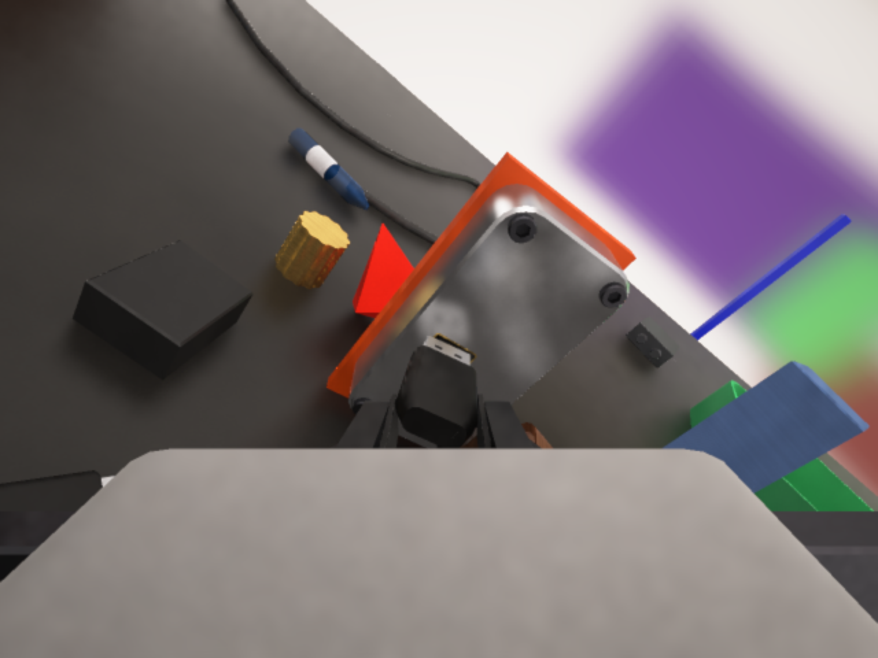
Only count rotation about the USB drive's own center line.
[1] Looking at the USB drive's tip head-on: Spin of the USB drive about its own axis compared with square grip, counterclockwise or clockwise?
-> counterclockwise
